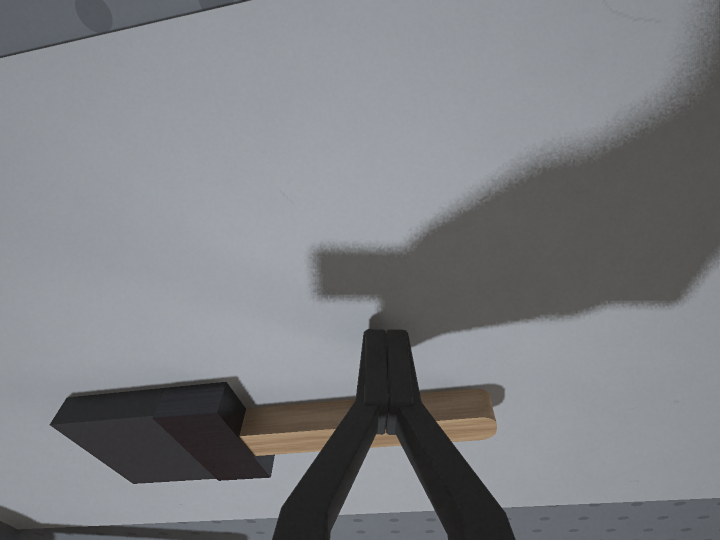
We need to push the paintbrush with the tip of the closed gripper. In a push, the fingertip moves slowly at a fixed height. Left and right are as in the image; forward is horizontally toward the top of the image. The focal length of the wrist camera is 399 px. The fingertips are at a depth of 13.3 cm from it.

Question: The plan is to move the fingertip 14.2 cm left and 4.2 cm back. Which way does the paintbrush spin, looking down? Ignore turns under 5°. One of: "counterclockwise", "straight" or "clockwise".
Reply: straight

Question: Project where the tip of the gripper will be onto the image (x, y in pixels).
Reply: (32, 405)
